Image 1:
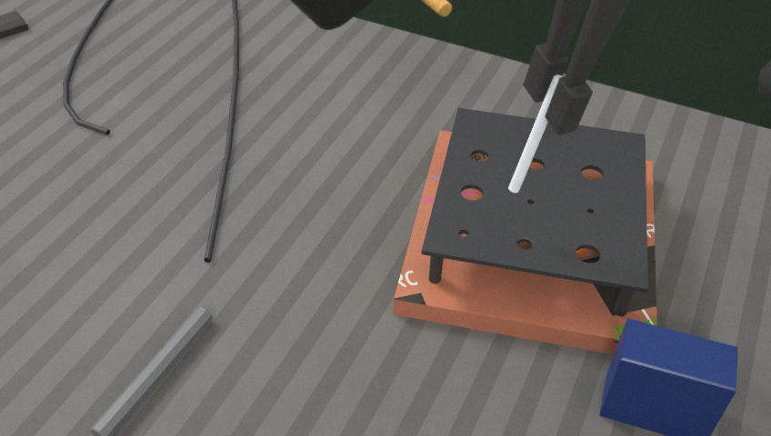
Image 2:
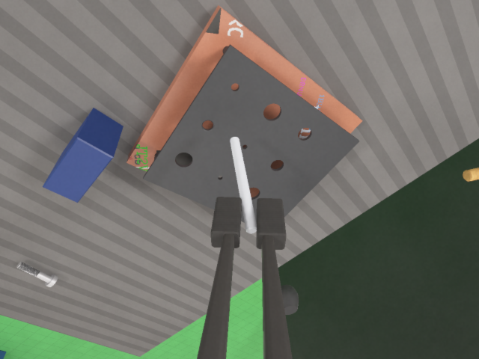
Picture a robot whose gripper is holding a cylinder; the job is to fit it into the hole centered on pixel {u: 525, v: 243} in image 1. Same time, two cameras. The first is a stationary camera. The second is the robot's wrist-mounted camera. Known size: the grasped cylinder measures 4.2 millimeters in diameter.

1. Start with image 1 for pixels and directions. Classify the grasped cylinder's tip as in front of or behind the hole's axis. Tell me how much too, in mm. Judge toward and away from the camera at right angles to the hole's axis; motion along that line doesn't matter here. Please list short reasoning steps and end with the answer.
Image 1: leading end at [513, 190], hole at [525, 243]
Image 2: leading end at [234, 139], hole at [208, 125]
Let g be the gap along the axis, d the offset away from image 1's camera, and s the offset to the right in image 1
s ≈ -8.0 mm
In image 1 it looks 18.7 mm out along the axis: 0.7 g + 0.71 d + 0.01 s = 18.7
In image 2 it looks 11.0 mm across the axis (right is positive): 0.73 d - 0.68 s = 11.0
Solving: g = 19.1 mm, d = 7.6 mm
Final answer: 7.6 mm behind

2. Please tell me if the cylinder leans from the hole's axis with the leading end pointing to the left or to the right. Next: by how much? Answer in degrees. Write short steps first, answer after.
Leading end at [513, 190]
30 mm back along its center line: [540, 125]
If it were straight, that would be at [524, 127]
The difference has a component of 15.2 px to the right
At about 2.89 px/mm, that's 15.2 / 2.89 = 5.3 mm
Its tail end leans asin(5.3 / 30) = 10° that way, so its leading end points to the left
Final answer: 10° left

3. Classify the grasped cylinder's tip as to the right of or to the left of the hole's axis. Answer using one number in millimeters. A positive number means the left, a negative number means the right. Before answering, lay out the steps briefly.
Leading end at [513, 190], hole at [525, 243]
Gap along the axis ≈ 19.2 mm
Pushed straight in, it lands at [507, 226]
Its miss has a component of 20.9 px to the left
Scale that way ≈ 2.61 px/mm
Offset = 20.9 / 2.61 = 8.0 mm
Final answer: +8.0

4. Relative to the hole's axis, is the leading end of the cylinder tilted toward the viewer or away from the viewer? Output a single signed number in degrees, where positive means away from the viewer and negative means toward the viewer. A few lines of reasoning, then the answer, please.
Leading end at [513, 190]
30 mm back along its center line: [540, 125]
If it were straight, that would be at [524, 127]
The difference has a component of 6.2 px away from the viewer
At about 1.74 px/mm, that's 6.2 / 1.74 = 3.6 mm
Its tail end leans asin(3.6 / 30) = 7° that way, so its leading end points toward the viewer
Final answer: -7
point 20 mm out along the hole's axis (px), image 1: [532, 205]
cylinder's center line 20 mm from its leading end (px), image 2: [240, 171]
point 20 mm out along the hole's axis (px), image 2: [211, 145]
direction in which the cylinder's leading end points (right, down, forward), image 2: [-0.14, -0.75, 0.65]
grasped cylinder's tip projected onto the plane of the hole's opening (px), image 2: [229, 121]

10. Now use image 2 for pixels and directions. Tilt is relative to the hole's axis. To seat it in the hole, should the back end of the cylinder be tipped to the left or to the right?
right
